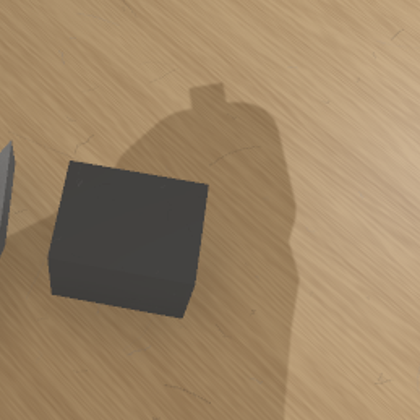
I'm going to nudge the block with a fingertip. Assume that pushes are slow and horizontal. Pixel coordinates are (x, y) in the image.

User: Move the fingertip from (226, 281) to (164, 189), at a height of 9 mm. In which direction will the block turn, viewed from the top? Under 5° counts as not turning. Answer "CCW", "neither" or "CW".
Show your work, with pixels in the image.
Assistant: In the image, it goes mostly up.
The center of mass is at (127, 241). Projected to the push's height, it's at (125, 255).
The push's line passes right of the center of mass.
Pushing up, right of the center of mass, turns it counterclockwise.
Answer: CCW
